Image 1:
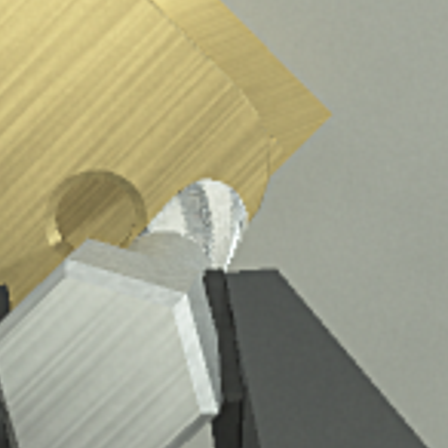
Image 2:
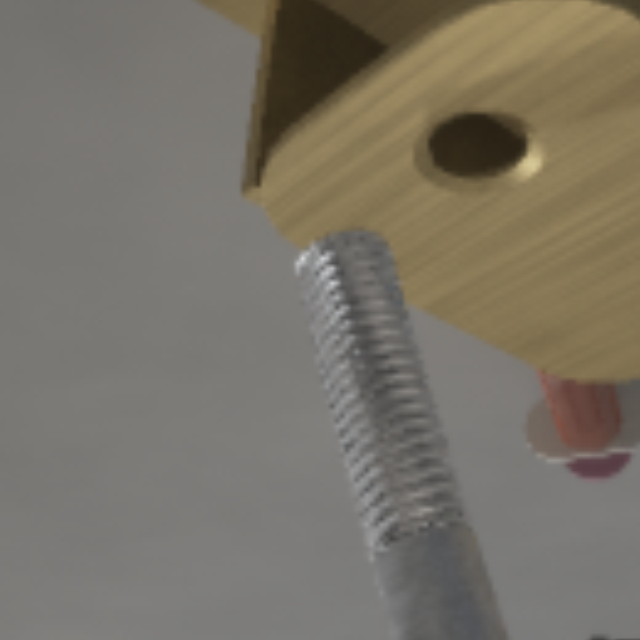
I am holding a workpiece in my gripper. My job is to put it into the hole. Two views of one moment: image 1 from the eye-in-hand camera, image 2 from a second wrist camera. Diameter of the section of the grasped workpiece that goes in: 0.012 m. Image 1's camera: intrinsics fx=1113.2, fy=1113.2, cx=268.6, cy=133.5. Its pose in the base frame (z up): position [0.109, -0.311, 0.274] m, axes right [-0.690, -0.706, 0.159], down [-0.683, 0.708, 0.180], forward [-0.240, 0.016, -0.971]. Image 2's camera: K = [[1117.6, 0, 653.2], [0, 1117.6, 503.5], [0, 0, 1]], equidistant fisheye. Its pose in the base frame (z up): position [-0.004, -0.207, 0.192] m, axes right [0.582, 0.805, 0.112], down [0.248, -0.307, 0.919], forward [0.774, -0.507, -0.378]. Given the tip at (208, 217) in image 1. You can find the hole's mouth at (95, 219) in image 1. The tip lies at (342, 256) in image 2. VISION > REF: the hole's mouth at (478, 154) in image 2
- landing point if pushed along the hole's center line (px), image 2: (346, 174)
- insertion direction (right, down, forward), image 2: [-0.11, -0.92, 0.38]
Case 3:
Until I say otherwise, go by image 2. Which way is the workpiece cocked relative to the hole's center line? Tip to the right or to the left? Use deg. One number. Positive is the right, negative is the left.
-14
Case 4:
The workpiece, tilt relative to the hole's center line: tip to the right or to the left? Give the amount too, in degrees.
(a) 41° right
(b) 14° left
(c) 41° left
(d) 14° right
b
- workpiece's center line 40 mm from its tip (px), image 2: (428, 566)
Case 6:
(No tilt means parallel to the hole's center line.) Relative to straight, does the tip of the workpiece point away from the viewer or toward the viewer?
toward
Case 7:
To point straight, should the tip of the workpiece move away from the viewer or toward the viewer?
away
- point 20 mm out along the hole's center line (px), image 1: (97, 255)
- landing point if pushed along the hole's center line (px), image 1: (199, 197)
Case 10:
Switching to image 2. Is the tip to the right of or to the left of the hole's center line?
left
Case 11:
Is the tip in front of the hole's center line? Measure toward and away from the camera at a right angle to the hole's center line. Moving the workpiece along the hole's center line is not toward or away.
no
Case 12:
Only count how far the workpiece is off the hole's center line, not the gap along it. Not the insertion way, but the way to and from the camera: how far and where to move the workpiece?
4 mm closer to the camera
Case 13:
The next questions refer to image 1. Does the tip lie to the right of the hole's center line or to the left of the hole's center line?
right
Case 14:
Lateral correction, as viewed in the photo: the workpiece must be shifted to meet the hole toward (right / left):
Left
